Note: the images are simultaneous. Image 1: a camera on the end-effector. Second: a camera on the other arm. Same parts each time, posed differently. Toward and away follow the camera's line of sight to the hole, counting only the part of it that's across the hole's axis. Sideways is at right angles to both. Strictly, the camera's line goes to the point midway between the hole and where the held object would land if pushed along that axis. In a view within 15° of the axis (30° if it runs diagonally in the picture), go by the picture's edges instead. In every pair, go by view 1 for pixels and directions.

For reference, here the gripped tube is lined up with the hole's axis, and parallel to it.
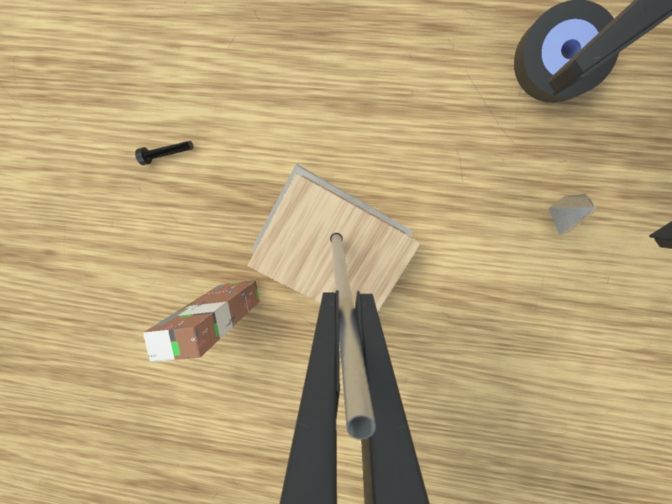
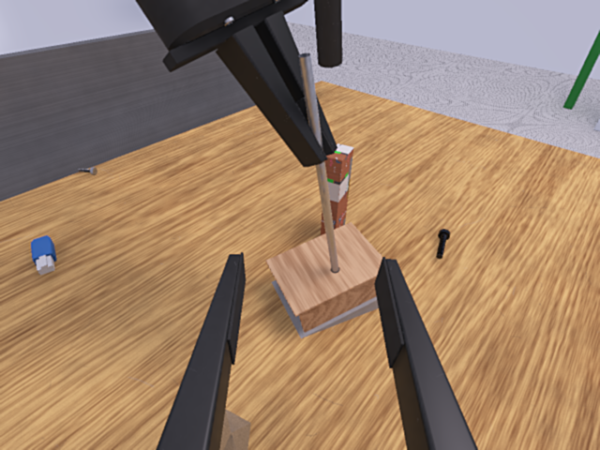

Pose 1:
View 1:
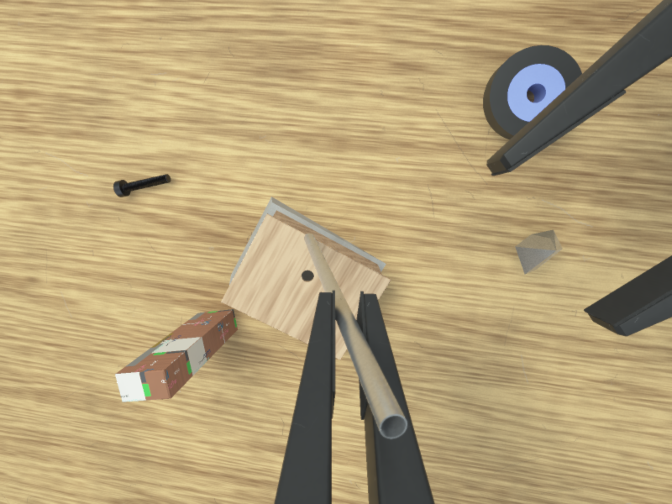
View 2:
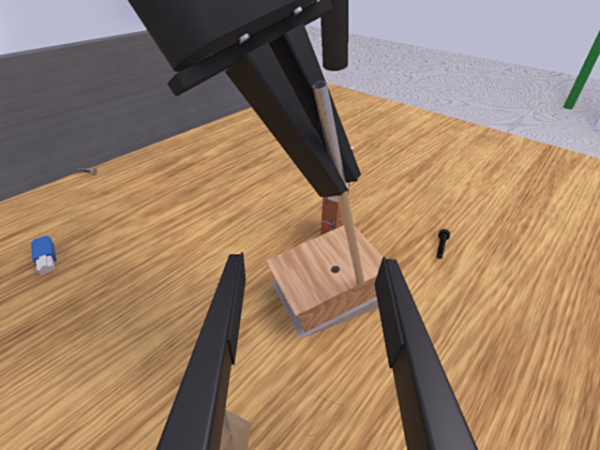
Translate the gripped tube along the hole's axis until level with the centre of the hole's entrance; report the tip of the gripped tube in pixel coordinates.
(309, 238)

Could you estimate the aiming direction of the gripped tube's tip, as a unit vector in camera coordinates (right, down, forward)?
[-0.16, -0.28, 0.95]

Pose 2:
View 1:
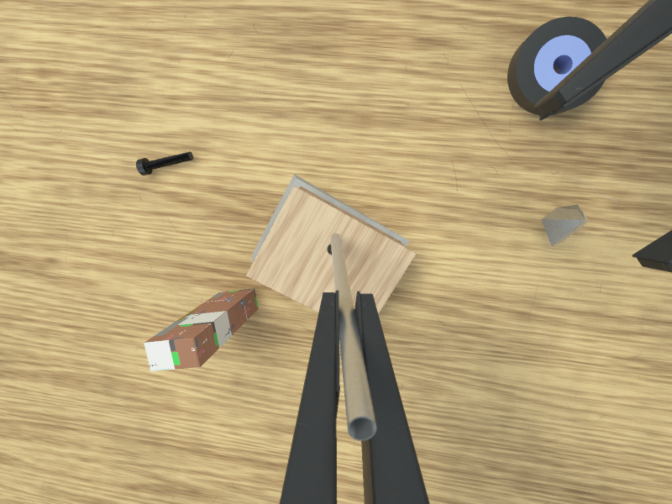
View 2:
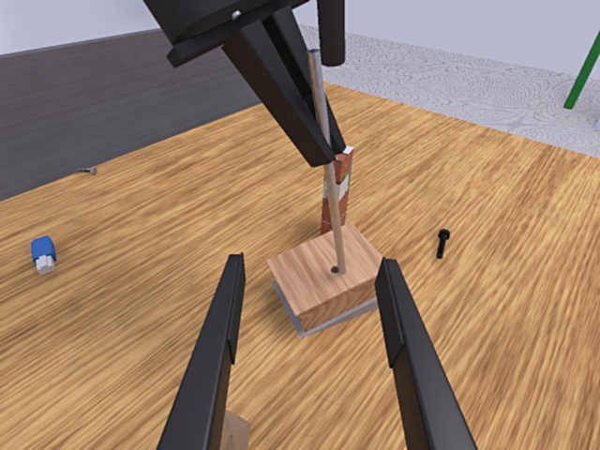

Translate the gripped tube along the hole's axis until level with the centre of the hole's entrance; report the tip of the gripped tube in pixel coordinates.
(335, 236)

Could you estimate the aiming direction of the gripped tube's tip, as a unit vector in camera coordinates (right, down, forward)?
[-0.03, -0.28, 0.96]

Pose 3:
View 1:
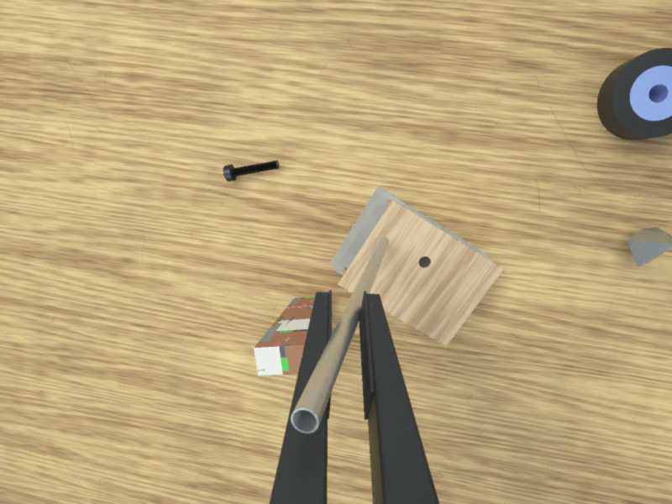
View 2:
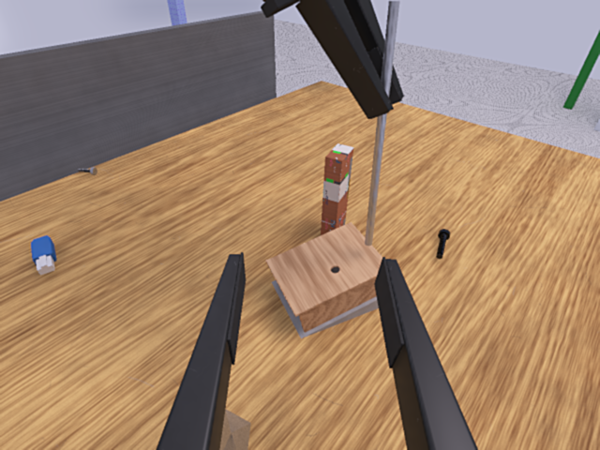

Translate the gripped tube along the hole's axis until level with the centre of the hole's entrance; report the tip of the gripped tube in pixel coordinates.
(381, 237)

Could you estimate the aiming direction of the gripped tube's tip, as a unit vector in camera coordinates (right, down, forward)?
[0.22, -0.26, 0.94]

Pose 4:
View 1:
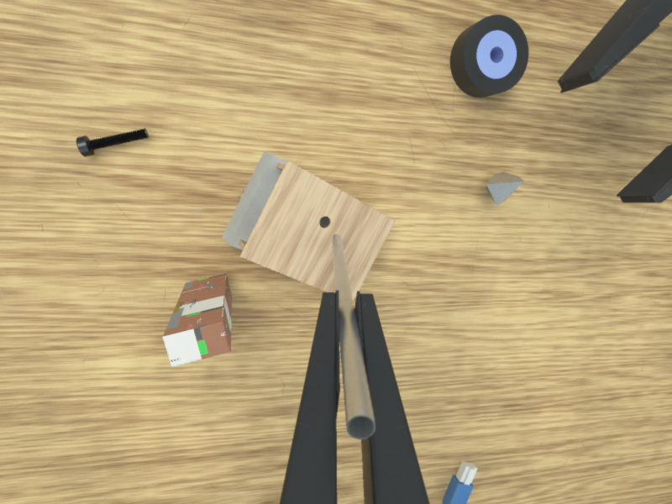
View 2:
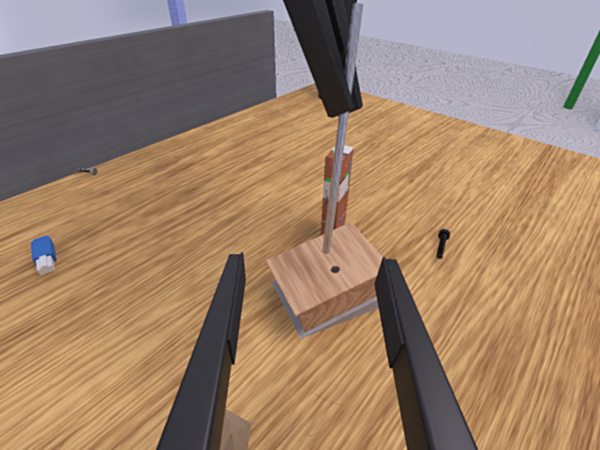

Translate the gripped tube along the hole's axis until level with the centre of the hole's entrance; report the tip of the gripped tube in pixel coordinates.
(325, 232)

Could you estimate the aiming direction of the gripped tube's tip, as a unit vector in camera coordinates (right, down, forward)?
[-0.02, -0.28, 0.96]

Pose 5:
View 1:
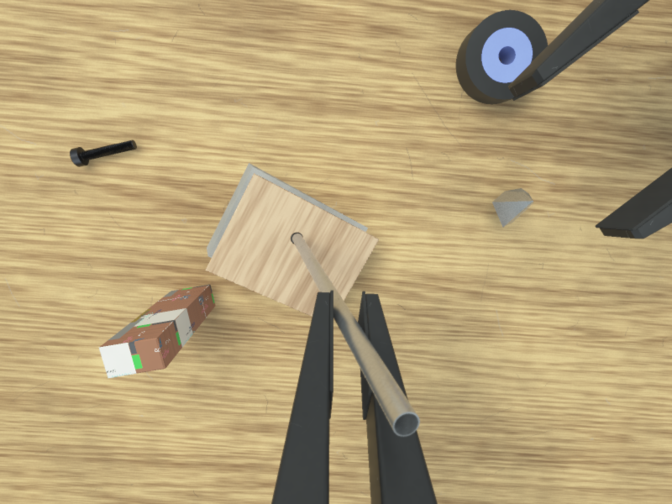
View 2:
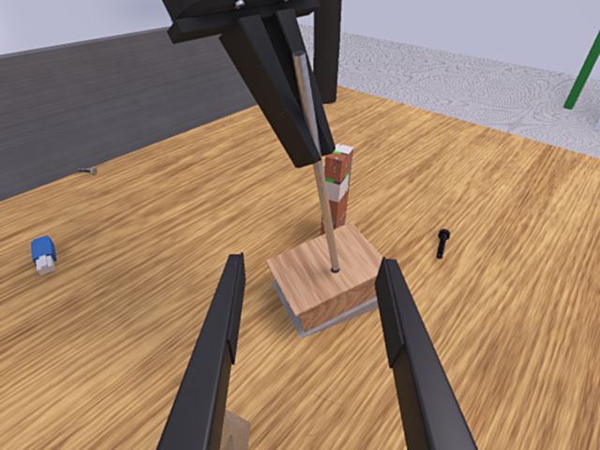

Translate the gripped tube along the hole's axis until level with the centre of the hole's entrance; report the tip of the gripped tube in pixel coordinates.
(296, 237)

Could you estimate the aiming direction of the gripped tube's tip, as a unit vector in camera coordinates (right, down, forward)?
[-0.22, -0.28, 0.94]
